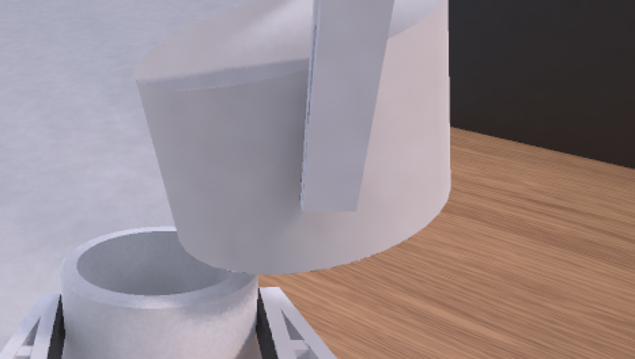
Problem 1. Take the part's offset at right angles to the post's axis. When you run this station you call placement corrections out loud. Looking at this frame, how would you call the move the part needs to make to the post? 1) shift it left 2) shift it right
1
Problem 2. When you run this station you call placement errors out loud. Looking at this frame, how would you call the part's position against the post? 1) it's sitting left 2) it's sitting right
2
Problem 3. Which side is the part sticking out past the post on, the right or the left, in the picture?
right
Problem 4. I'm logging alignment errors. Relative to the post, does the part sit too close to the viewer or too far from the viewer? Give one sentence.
It sits too close to the viewer.
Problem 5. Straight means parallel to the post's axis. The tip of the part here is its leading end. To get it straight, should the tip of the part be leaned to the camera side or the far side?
Lean it 8° to the camera side.
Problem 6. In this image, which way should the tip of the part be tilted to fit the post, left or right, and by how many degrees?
Left, 12 degrees
